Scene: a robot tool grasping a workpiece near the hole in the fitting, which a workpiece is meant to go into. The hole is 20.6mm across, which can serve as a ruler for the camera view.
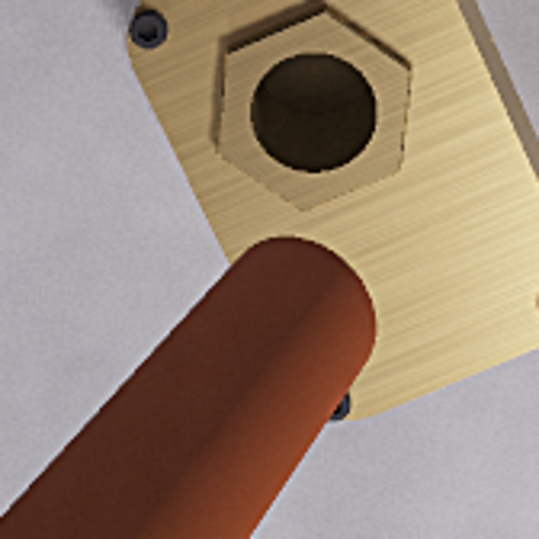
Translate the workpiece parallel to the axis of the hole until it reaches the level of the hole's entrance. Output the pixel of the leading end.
(309, 118)

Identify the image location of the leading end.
(299, 313)

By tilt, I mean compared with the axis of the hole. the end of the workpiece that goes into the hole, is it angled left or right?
right

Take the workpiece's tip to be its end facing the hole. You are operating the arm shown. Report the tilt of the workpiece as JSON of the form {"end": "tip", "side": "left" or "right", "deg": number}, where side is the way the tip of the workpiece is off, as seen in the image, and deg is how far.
{"end": "tip", "side": "right", "deg": 21}

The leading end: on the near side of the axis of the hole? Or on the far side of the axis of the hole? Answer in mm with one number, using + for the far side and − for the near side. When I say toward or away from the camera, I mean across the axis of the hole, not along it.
1

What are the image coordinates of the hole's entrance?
(313, 113)

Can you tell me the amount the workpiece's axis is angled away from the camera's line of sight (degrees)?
36°

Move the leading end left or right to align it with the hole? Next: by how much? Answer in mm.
Right, 1 mm

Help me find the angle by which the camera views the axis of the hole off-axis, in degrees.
22°

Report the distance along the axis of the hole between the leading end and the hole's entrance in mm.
62 mm

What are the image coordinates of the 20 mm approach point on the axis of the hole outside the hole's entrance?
(311, 164)

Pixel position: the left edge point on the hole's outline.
(250, 110)
